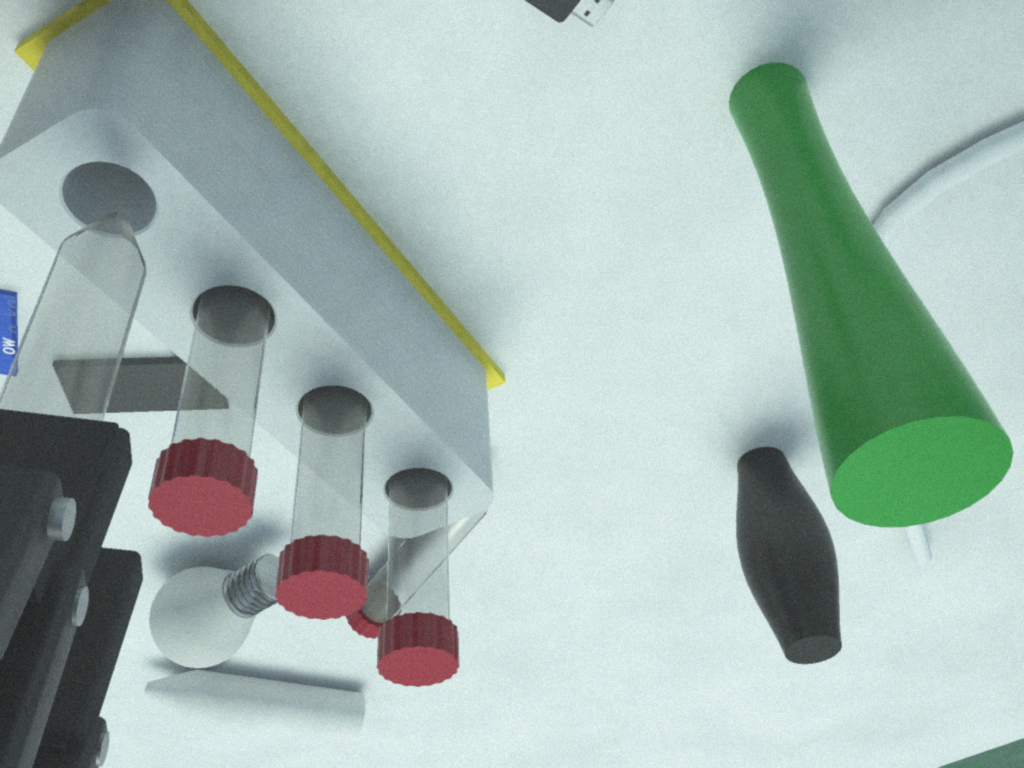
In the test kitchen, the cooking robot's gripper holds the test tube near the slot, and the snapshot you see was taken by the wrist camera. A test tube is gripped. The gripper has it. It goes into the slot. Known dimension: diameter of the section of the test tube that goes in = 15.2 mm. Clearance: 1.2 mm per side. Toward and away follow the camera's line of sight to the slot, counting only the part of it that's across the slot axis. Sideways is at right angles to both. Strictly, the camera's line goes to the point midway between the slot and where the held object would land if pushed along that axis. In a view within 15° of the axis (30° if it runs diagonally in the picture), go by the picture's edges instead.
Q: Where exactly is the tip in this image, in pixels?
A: (117, 220)
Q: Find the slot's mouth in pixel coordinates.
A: (109, 200)
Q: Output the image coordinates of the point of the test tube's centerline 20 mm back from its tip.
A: (94, 287)
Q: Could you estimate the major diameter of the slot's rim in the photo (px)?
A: 97
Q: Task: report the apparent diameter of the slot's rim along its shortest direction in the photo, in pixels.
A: 69
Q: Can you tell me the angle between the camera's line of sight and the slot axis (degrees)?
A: 40.0
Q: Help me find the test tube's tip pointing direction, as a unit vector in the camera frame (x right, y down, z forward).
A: [-0.06, -0.69, 0.72]
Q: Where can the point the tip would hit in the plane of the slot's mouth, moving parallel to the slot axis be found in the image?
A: (127, 187)
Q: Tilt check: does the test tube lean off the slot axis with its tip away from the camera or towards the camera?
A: Away
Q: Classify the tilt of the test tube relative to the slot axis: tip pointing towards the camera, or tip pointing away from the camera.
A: Away
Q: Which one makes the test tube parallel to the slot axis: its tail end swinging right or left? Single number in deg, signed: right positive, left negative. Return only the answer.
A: 1.2
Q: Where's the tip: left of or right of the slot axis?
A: Right
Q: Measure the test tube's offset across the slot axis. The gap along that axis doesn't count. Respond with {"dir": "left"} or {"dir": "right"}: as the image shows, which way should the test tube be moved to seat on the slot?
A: {"dir": "left"}
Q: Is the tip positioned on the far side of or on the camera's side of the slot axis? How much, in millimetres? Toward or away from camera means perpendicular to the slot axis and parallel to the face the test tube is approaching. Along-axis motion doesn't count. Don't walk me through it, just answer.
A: 4.6 mm to the camera's side
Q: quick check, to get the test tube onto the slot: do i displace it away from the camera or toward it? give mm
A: away from the camera, 4.6 mm
